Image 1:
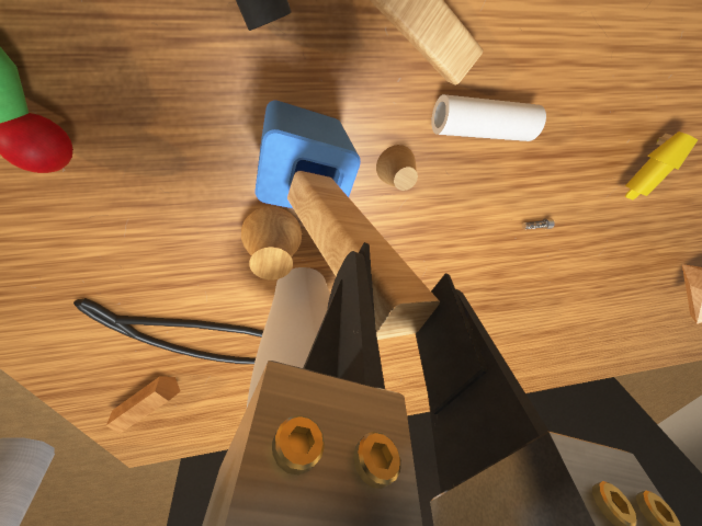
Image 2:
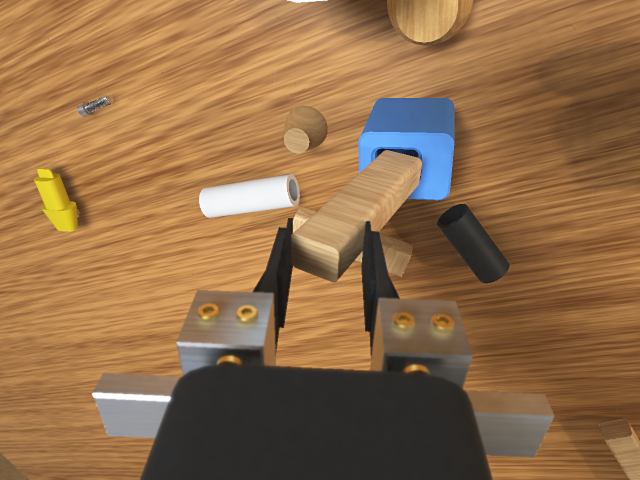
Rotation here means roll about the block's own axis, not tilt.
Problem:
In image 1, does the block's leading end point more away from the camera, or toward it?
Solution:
away
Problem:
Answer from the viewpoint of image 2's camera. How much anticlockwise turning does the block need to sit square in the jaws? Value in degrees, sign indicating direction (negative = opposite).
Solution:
-1
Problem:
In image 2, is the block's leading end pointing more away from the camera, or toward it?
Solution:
away
